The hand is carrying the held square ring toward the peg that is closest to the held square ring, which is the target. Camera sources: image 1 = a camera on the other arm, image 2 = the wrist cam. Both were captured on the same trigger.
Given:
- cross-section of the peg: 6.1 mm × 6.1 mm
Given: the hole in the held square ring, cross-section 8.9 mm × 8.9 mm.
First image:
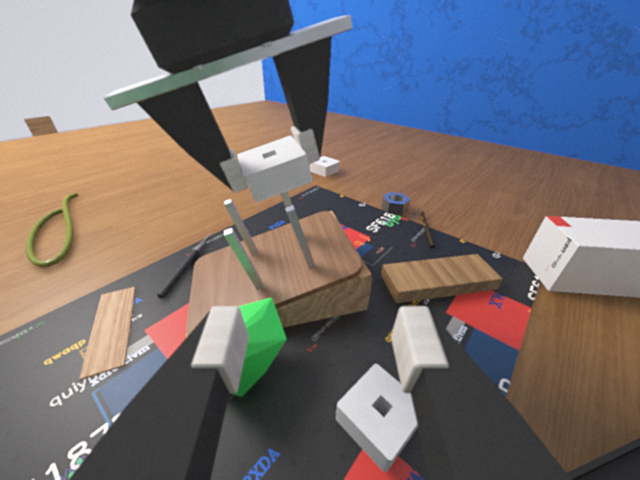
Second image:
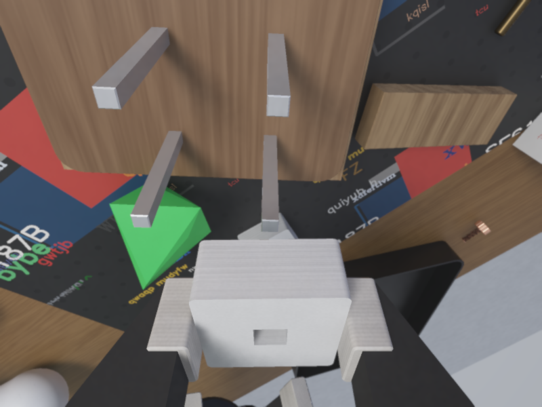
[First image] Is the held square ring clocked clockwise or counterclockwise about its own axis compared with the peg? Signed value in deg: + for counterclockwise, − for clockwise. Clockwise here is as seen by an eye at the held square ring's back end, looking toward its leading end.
3
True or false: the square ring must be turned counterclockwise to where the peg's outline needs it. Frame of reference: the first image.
False
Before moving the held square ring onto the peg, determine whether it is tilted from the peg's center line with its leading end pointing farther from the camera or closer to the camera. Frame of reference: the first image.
Farther
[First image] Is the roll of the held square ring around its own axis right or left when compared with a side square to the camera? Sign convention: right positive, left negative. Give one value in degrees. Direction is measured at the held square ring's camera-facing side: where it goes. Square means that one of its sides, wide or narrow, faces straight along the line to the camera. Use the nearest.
3
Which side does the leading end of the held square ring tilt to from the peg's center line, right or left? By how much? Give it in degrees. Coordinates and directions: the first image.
Left, 1°
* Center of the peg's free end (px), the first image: (289, 208)
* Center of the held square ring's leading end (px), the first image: (278, 179)
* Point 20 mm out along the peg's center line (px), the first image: (280, 184)
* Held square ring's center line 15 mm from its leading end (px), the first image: (271, 159)
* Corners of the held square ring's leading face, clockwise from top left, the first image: (247, 178), (298, 160), (313, 181), (255, 203)
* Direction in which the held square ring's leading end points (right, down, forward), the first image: [0.22, 0.74, 0.64]
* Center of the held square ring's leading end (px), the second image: (269, 279)
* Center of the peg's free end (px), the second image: (269, 226)
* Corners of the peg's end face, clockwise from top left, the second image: (261, 220), (279, 220), (277, 232), (261, 232)
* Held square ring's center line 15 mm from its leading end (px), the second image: (270, 326)
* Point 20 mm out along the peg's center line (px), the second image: (269, 272)
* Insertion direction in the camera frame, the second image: [0.00, -0.65, 0.76]
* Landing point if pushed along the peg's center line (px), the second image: (269, 226)
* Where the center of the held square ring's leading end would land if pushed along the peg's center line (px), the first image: (289, 208)
